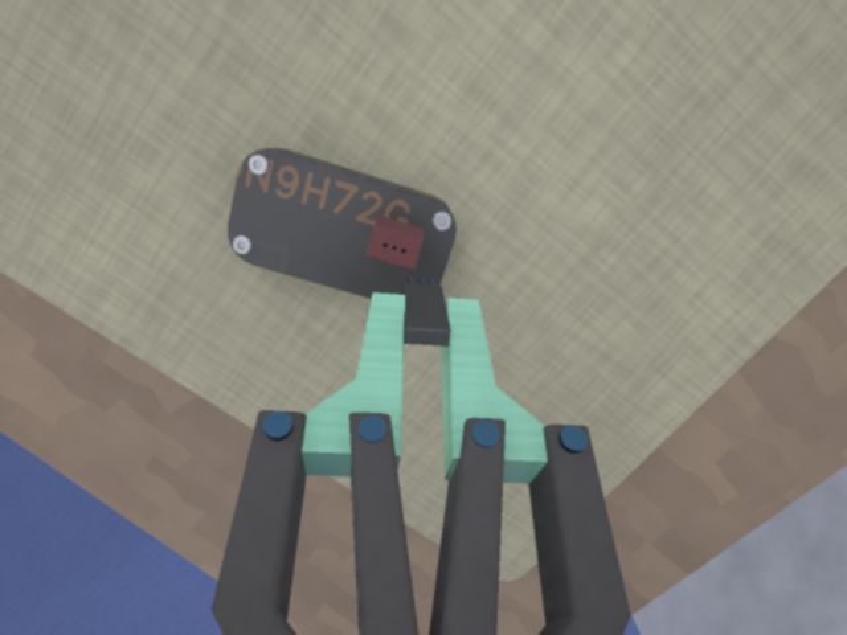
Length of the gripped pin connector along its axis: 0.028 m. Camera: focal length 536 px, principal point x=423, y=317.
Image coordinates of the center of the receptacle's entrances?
x=394, y=248

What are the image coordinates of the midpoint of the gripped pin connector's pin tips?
x=420, y=279

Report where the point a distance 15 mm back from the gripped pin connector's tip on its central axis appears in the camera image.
x=423, y=307

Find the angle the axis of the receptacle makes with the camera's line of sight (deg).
12

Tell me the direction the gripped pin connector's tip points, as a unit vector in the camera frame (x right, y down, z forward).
[-0.05, -0.45, 0.89]

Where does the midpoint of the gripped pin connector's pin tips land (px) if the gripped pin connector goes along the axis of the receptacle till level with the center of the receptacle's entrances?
x=419, y=262

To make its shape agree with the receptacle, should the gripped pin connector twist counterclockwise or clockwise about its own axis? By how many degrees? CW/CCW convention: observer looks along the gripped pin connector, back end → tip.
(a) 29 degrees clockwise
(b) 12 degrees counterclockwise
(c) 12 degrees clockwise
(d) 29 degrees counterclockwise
c

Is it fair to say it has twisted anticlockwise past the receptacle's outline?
Yes

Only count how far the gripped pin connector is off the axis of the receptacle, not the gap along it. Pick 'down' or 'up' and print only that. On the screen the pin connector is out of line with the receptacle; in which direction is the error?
down

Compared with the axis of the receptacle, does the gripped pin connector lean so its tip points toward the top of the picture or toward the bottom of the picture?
up

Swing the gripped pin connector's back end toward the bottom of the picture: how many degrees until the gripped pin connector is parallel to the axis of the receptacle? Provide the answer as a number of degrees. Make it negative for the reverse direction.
-8

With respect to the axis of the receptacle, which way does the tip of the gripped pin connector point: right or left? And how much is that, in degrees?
2 degrees left

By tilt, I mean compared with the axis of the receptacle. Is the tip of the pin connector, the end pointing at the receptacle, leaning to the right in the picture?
No

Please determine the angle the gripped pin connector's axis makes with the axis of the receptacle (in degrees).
8
